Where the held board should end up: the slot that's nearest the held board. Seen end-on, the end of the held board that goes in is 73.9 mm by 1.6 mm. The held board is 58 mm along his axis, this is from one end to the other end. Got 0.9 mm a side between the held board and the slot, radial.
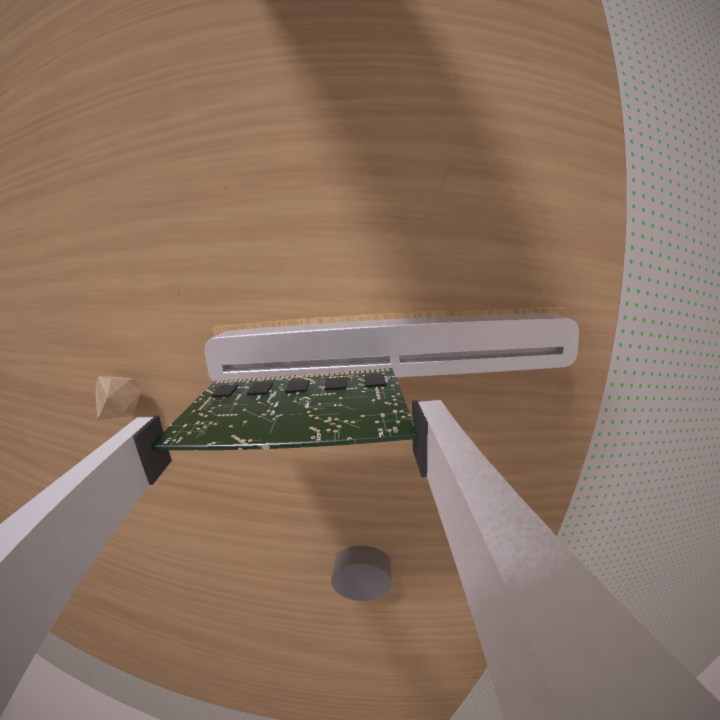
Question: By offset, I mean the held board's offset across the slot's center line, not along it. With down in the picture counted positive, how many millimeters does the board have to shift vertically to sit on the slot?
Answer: -1.9 mm
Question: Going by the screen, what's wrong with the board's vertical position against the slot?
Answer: It's low
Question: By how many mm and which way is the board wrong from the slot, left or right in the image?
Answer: 1.5 mm right
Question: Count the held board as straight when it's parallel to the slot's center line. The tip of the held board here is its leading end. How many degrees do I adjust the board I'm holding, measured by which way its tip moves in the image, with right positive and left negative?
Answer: 4.7°
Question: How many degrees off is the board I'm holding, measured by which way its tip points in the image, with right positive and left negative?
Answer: -4.7°
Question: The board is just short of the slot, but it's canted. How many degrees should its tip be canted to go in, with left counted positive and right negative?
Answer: -4.7°
